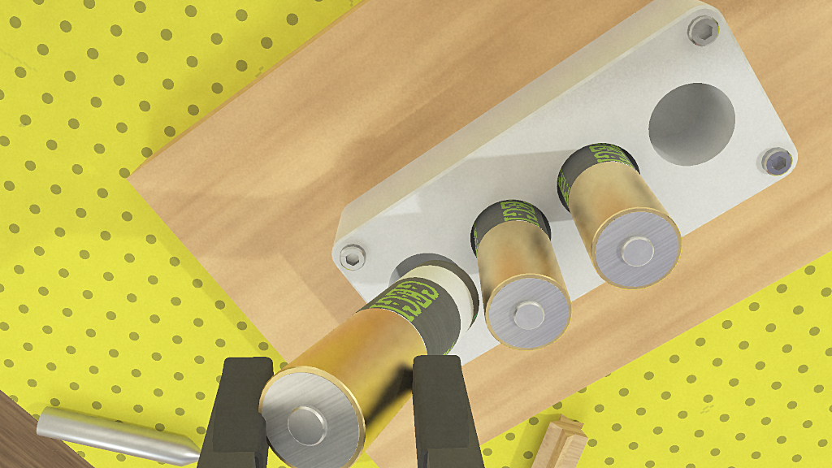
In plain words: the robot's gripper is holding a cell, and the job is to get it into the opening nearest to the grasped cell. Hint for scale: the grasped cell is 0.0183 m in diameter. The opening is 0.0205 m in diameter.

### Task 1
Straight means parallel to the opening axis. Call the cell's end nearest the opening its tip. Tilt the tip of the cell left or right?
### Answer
Left
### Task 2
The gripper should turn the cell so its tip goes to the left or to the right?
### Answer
So the tip goes to the left.
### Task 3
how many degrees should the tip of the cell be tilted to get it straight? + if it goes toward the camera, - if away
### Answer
+10°
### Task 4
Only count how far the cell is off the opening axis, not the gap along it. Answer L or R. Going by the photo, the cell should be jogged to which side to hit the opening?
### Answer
L
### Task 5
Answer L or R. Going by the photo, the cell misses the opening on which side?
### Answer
R
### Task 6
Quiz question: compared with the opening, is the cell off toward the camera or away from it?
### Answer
Toward it
